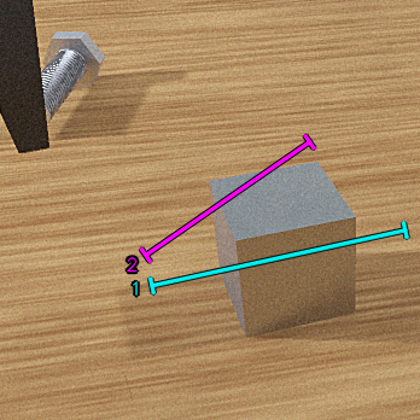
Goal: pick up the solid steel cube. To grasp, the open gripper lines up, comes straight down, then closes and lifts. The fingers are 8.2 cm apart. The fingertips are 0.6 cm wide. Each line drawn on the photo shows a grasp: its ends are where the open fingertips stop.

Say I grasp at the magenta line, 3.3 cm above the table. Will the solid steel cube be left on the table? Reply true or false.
true
